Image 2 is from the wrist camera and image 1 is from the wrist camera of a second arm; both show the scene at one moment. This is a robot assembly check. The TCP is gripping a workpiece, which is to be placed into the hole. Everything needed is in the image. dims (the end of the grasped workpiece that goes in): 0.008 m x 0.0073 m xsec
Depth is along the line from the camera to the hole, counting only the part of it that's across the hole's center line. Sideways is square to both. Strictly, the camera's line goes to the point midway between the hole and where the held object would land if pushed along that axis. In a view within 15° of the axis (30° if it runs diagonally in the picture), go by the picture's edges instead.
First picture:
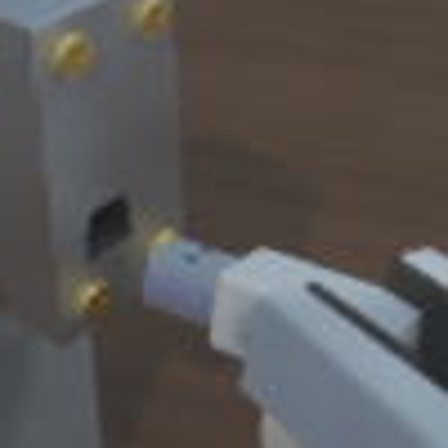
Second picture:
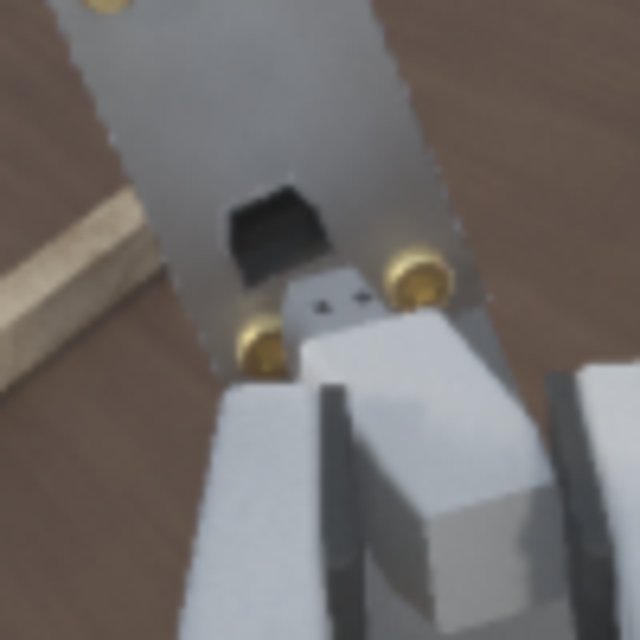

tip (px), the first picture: [160, 267]
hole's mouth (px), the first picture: [108, 226]
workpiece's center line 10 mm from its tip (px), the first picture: [222, 290]
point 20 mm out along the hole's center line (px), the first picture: [218, 284]
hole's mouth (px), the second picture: [275, 234]
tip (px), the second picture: [324, 313]
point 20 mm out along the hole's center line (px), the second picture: [322, 359]
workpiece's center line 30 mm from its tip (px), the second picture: [467, 511]
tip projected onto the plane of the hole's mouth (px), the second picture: [304, 263]
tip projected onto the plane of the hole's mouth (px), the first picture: [117, 243]
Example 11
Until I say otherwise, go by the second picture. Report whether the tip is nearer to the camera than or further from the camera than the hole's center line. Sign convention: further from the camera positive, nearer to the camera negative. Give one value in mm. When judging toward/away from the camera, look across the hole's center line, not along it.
4
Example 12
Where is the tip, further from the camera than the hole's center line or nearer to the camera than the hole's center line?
further
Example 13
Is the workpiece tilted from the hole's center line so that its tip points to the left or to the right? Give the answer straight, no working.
left
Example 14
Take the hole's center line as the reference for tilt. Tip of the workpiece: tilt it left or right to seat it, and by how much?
Right by 8°
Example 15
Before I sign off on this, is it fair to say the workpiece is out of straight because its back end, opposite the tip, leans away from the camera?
No
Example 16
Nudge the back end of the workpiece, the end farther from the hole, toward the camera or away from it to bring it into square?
Away from it
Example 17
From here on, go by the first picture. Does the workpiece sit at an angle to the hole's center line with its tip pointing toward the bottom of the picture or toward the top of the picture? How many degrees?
down, 7°
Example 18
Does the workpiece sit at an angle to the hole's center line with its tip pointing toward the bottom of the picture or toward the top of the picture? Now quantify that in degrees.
down, 7°
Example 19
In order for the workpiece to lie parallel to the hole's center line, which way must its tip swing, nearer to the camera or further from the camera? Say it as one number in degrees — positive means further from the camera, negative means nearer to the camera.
4
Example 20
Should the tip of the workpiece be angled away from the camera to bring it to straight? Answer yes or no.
yes
